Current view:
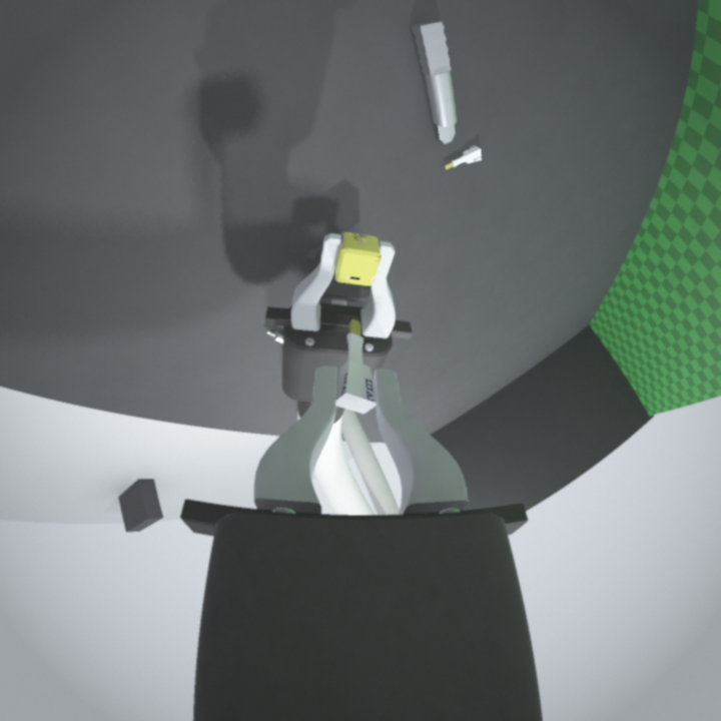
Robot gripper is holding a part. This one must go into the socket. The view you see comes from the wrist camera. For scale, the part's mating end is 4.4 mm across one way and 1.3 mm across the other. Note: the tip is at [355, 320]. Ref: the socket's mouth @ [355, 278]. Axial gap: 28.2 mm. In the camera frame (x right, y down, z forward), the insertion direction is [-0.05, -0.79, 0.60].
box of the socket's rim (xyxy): [349, 276, 360, 280]
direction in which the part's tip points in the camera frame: [-0.01, -0.81, 0.59]
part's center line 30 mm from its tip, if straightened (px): [359, 382]
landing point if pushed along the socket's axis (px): [352, 277]
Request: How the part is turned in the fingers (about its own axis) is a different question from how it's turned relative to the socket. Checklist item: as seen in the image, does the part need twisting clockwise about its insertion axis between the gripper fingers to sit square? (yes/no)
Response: No
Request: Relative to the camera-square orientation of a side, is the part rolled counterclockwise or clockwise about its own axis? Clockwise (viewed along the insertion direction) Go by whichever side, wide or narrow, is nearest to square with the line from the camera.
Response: clockwise
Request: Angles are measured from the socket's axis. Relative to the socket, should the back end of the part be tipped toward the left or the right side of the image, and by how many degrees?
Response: Toward the right side, 3 degrees
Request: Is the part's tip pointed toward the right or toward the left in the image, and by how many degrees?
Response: Toward the right, 3°
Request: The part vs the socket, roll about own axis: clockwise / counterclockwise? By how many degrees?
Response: Hard to tell from this view: probably between 26 deg clockwise and 6 deg counterclockwise. I'd look again from closer, or from another side.
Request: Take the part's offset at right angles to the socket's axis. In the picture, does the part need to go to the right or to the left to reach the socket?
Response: It needs to go to the right.
